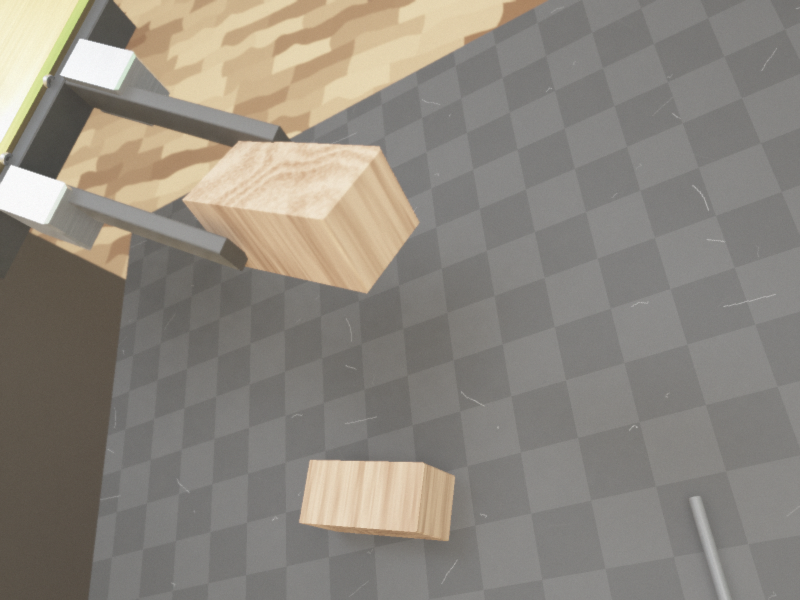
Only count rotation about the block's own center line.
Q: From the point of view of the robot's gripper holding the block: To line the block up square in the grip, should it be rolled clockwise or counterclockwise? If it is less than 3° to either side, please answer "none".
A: Clockwise

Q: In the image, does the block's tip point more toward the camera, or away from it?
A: Toward

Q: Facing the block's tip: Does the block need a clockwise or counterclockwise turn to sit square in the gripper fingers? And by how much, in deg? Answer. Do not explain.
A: Counterclockwise, 19°

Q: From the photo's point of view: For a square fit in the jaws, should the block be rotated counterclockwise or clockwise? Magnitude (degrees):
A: Counterclockwise, 19°
